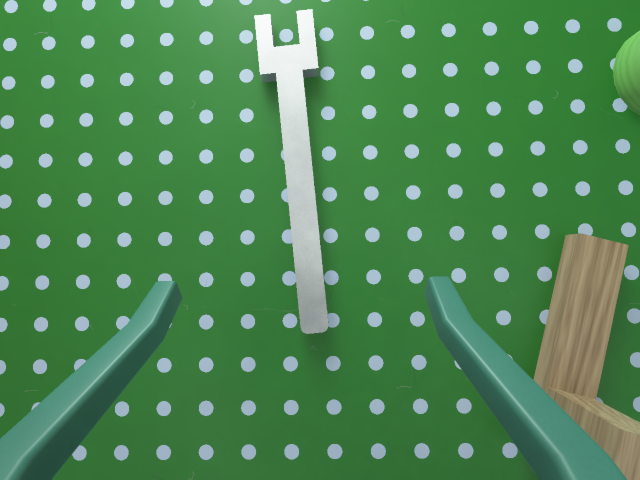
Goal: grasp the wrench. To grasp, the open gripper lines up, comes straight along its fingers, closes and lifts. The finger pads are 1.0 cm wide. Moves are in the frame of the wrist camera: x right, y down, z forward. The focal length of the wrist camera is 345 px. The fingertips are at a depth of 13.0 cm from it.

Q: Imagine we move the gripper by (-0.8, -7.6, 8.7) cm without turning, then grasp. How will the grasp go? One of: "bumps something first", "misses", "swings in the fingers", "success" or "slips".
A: success

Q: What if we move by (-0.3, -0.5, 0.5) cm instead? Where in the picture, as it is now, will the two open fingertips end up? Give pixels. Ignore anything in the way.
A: (176, 275) and (413, 272)

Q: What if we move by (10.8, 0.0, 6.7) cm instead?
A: (415, 273) and (579, 270)

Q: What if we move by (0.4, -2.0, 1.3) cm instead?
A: (201, 238) and (425, 234)

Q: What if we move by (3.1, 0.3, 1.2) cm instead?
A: (267, 292) and (493, 289)

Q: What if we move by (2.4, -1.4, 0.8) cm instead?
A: (248, 253) and (481, 249)

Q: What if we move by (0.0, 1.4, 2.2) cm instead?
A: (200, 315) and (410, 313)

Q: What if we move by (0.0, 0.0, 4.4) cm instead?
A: (215, 278) and (399, 275)

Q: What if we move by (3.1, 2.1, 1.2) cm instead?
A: (267, 337) and (493, 334)
